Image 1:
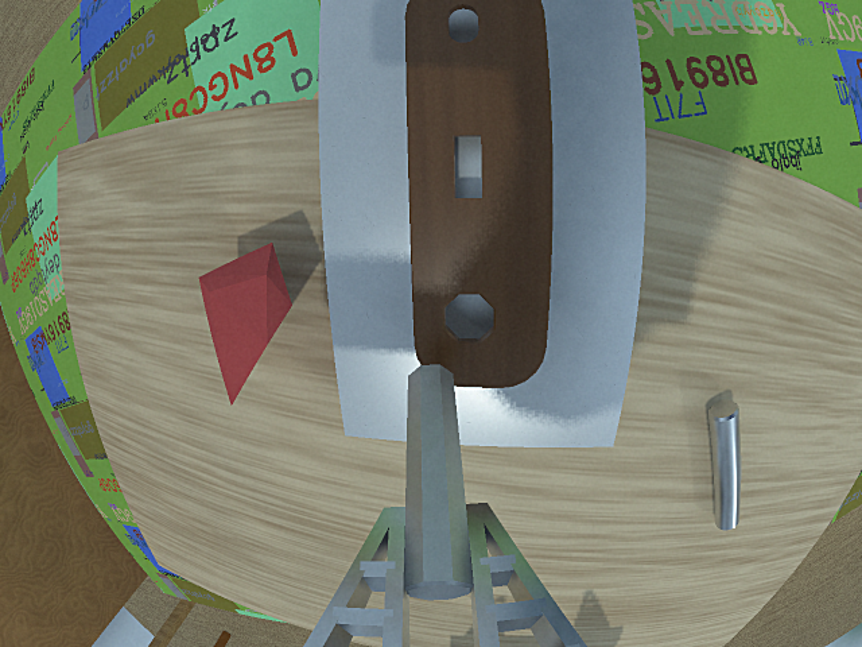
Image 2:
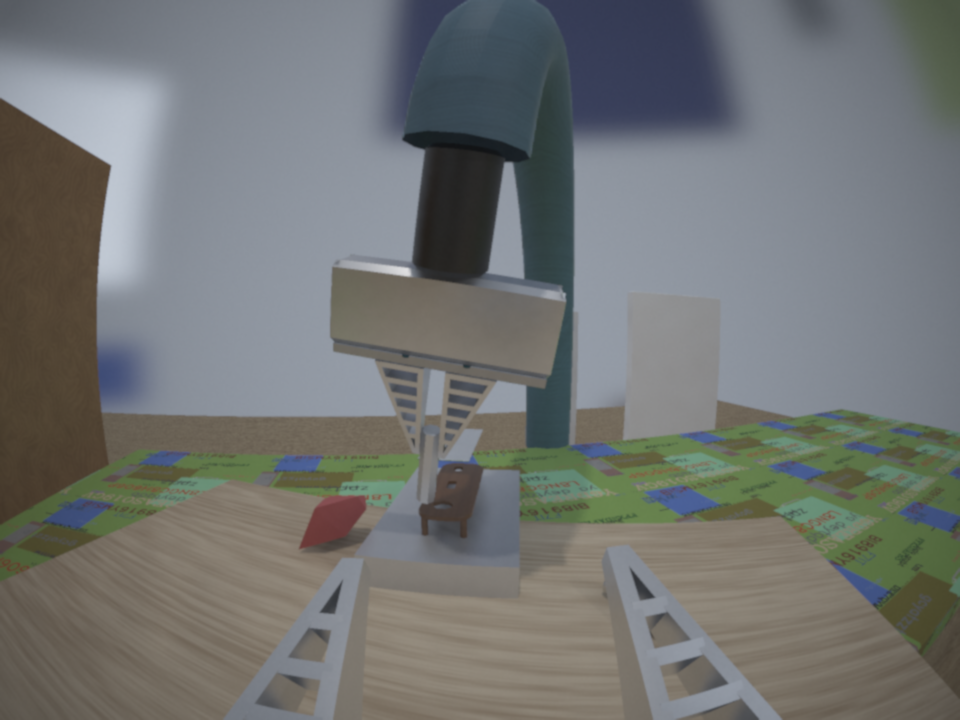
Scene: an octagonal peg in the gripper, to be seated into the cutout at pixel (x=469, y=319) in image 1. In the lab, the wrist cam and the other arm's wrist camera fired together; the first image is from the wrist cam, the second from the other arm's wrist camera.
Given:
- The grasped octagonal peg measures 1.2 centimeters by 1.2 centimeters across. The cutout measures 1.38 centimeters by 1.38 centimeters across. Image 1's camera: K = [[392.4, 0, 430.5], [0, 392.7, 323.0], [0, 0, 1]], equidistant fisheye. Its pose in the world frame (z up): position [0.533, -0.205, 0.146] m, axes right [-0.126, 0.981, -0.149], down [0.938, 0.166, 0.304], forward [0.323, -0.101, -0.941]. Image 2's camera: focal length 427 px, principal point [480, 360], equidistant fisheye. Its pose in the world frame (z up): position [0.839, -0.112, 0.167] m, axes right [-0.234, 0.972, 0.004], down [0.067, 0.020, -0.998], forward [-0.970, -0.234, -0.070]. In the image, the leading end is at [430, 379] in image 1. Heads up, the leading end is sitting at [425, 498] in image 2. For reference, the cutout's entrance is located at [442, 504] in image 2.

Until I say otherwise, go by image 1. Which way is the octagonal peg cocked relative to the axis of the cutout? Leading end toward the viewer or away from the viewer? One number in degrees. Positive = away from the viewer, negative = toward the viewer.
-15
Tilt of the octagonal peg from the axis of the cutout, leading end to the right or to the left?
Left
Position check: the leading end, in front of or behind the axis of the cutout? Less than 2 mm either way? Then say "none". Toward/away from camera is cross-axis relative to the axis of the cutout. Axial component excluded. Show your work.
Image 1: leading end at [430, 379], cutout at [469, 319]
Image 2: leading end at [425, 498], cutout at [442, 504]
Let g be the gap along the axis, d the offset away from image 1's camera, and s the offset to the right in image 1
s ≈ -5.5 mm
In image 1 it looks 18.1 mm out along the axis: 0.3 g + 0.95 d + 0.08 s = 18.1
In image 2 it looks 4.5 mm out along the axis: 0.92 g - 0.36 d - 0.17 s = 4.5
Solving: g = 10.2 mm, d = 16.3 mm
=> Behind
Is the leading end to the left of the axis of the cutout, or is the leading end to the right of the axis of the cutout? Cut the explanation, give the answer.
Left
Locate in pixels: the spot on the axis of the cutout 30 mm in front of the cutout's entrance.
[460, 361]
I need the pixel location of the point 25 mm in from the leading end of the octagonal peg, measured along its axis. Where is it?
[433, 455]
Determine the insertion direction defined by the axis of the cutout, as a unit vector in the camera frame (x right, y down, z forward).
[0.15, -0.30, 0.94]
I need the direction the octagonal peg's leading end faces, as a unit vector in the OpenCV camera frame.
[-0.03, -0.58, 0.82]
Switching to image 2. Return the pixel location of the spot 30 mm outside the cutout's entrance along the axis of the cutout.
[442, 465]
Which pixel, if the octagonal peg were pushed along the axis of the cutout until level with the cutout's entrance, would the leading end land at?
[425, 511]
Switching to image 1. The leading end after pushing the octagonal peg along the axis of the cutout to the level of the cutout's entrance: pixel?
[436, 364]
